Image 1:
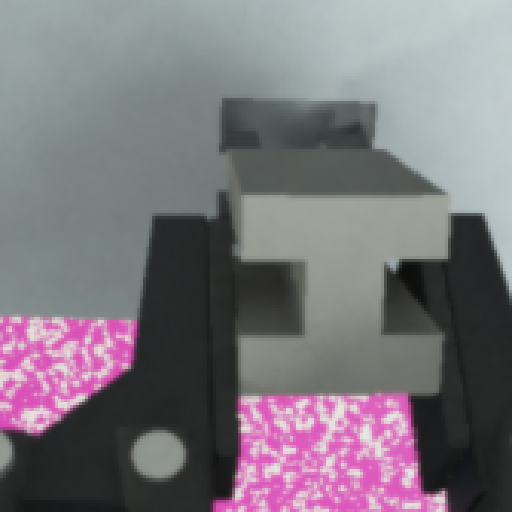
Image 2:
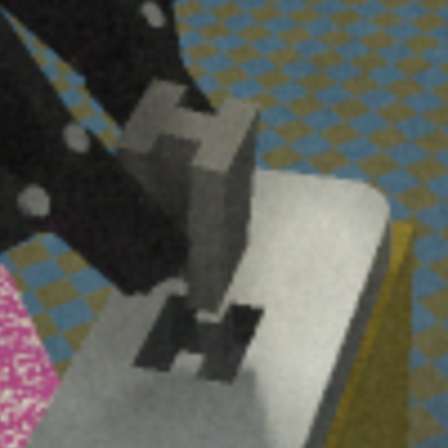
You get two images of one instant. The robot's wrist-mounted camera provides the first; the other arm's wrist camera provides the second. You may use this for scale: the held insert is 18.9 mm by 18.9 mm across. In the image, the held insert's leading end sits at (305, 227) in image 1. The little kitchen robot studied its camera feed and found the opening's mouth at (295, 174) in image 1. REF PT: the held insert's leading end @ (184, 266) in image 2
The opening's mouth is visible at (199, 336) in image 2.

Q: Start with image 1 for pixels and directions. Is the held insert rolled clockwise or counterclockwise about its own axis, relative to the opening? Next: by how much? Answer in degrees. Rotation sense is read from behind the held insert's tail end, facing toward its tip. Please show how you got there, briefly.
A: Across its tip, its midline runs from (226, 227) to (382, 227)
Matched to the opening, that would run from (226, 225) to (382, 229)
So it's rolled about 1° counterclockwise
Answer: counterclockwise, 1 degree
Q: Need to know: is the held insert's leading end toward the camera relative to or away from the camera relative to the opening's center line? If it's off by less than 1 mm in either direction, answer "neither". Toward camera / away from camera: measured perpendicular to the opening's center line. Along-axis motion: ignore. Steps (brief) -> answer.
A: Image 1: tip at (305, 227), opening at (295, 174)
Image 2: tip at (184, 266), opening at (199, 336)
Let g be the gap along the axis, d the offset away from image 1's camera, and s the offset to the right in image 1
s ≈ -1.0 mm
In image 1 it looks 6.4 mm out along the axis: 0.34 g + 0.94 d + 0.01 s = 6.4
In image 2 it looks 13.2 mm out along the axis: 0.71 g + 0.08 d - 0.7 s = 13.2
Solving: g = 17.6 mm, d = 0.5 mm
Answer: neither
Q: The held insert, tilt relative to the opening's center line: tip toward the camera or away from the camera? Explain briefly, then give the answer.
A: If it were straight, the held insert would be seen about 22° from end-on
It's seen about 13° from end-on
Its tail end leans 22 - 13 = 9° toward the camera, so its tip points away from the camera
Answer: away
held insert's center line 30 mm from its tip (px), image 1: (340, 291)
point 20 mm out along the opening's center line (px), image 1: (314, 227)
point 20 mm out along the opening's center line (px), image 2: (185, 260)
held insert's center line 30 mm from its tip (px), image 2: (188, 136)
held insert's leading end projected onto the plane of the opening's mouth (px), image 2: (196, 333)
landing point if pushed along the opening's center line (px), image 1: (289, 180)
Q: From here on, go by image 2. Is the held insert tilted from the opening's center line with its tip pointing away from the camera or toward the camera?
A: away
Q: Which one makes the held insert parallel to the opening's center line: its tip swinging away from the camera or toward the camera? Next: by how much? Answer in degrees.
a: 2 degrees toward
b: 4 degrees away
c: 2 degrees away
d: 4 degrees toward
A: d
